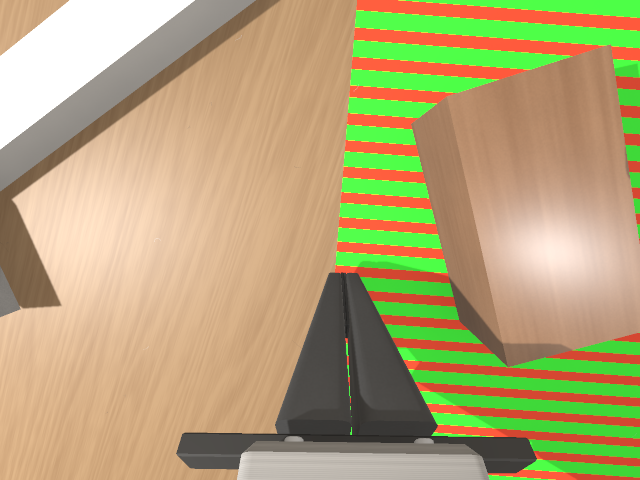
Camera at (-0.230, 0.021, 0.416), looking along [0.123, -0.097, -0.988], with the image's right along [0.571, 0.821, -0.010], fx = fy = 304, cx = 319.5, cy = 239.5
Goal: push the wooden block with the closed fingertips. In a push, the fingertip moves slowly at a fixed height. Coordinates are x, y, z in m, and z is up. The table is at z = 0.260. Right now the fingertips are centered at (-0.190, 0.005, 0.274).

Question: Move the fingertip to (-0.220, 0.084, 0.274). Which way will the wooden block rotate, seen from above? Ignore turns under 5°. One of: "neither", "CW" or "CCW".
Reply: CW

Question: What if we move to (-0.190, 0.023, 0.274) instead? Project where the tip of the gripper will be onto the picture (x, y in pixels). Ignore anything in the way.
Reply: (373, 258)
